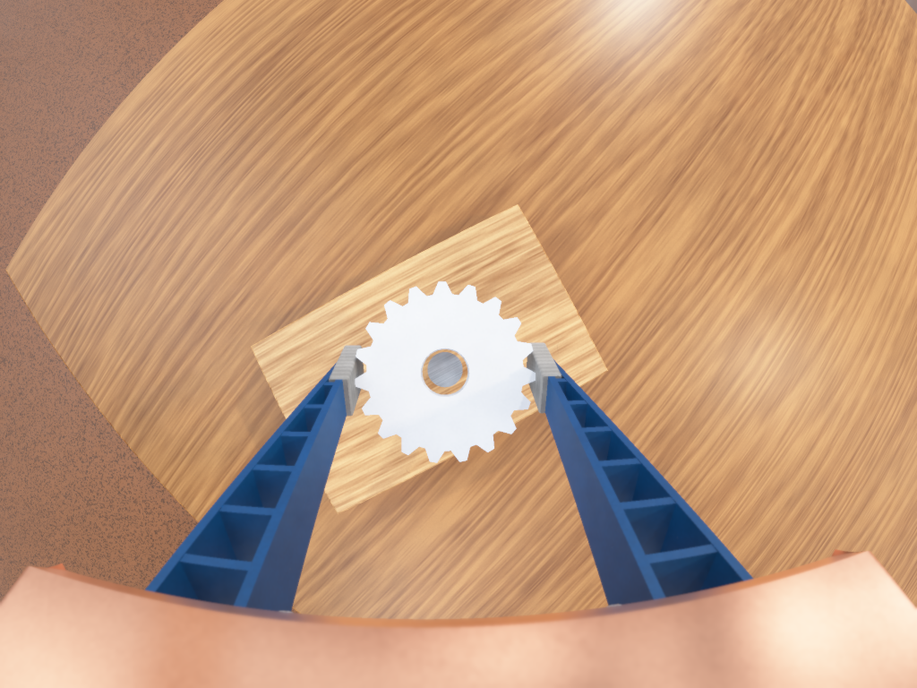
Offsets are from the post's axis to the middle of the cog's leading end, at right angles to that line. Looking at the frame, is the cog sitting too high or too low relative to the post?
Too low
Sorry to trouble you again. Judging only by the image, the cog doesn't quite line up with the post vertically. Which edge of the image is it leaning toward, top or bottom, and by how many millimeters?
Bottom, 1 mm
